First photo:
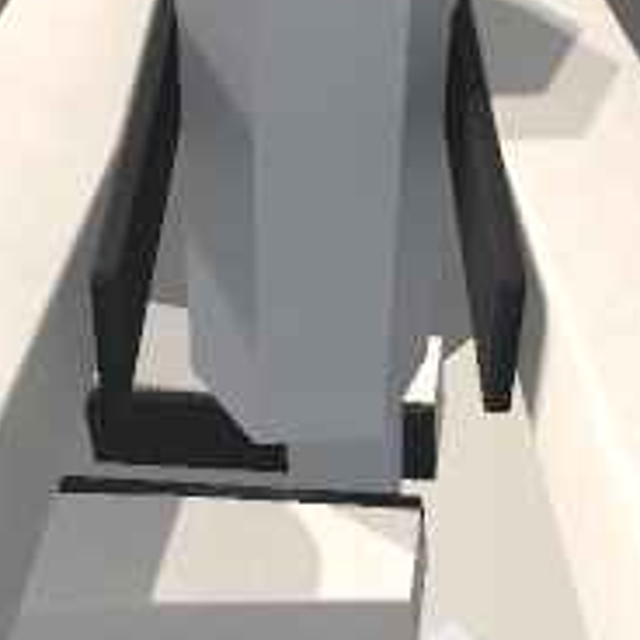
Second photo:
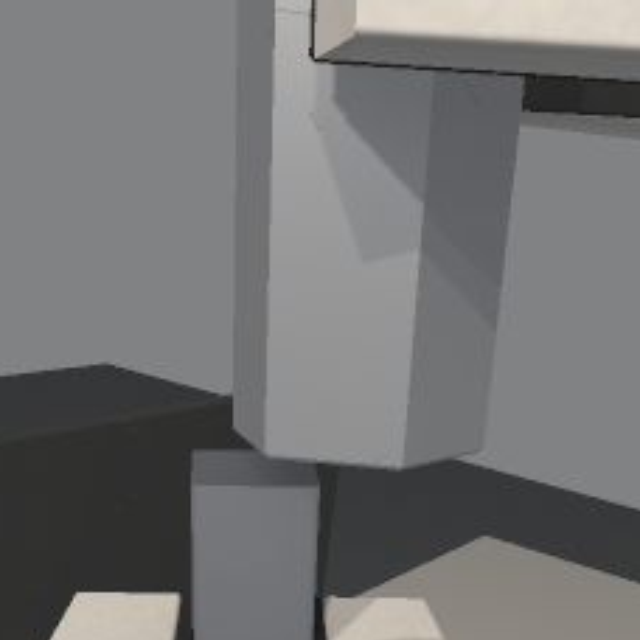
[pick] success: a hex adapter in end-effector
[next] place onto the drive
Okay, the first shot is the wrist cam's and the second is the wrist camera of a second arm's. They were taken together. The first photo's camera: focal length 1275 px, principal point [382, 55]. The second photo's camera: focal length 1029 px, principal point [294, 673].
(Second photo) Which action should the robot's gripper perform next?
Swing the hex adapter's rear end 3 degrees toward the camera, pivoting on its leading end. Roll it 12 degrees clockwise, as seen from its rear end. Move the hex adapter 8 mm left and 1 mm away from the camera. Then guide it straight on.
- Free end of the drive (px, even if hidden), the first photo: [342, 328]
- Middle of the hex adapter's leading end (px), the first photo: [310, 365]
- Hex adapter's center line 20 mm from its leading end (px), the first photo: [315, 158]
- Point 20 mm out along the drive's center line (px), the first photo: [335, 131]
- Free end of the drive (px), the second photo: [253, 467]
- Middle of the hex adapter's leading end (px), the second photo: [354, 441]
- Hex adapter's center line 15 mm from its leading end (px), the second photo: [367, 223]
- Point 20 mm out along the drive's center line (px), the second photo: [258, 179]
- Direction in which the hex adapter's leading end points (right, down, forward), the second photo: [-0.04, 0.91, 0.41]
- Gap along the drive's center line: 3 mm
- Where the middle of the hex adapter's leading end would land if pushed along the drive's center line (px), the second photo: [352, 475]
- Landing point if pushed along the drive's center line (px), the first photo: [311, 389]
